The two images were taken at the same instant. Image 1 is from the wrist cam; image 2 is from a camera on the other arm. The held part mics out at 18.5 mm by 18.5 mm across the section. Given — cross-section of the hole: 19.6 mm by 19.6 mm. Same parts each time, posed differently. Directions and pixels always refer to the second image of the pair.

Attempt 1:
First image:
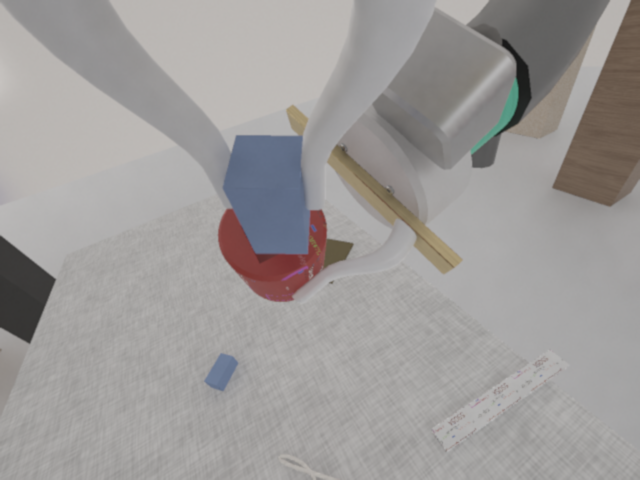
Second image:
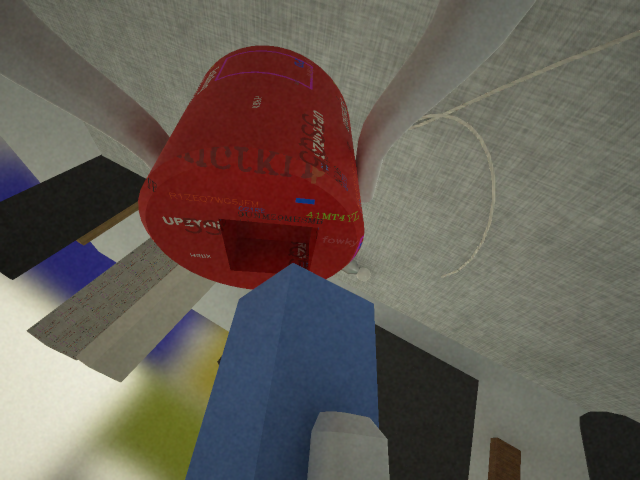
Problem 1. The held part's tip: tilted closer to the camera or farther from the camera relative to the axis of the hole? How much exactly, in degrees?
0.8 degrees farther
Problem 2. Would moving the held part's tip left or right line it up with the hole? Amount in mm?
7.9 mm left
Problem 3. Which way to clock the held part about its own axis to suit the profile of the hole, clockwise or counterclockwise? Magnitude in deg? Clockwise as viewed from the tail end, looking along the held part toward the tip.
31.2 degrees counterclockwise
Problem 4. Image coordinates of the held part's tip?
[304, 300]
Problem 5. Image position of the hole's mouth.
[270, 251]
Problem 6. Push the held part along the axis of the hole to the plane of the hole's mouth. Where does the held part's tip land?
[306, 245]
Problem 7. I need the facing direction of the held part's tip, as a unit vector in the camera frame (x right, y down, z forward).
[0.08, -0.79, 0.61]

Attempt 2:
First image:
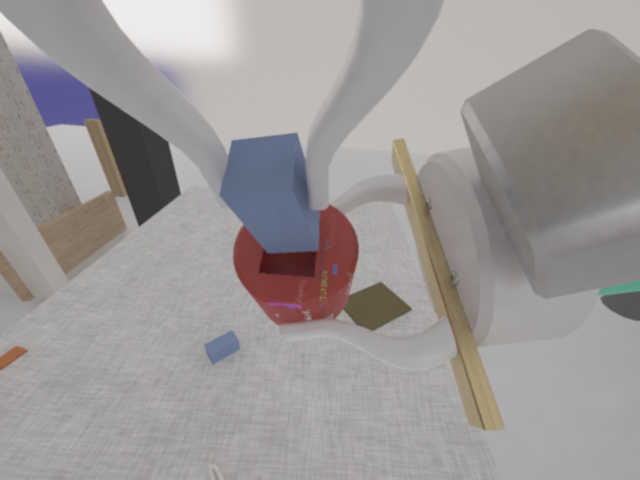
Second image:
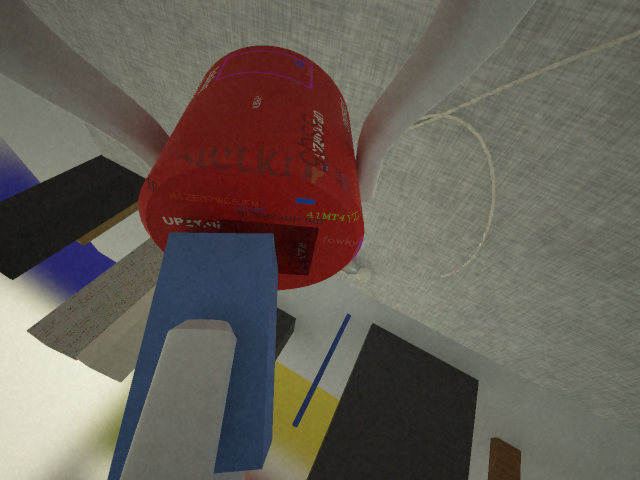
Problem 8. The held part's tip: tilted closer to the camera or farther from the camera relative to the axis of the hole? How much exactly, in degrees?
8.1 degrees closer
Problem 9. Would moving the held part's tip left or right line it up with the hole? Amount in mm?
7.8 mm right
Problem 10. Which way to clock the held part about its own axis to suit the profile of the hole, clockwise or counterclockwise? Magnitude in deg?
3.5 degrees clockwise
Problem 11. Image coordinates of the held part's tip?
[232, 254]
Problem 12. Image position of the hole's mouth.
[270, 251]
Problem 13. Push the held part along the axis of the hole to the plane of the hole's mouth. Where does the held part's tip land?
[234, 246]
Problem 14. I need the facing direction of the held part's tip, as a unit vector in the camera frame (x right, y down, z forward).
[-0.05, -0.89, 0.45]
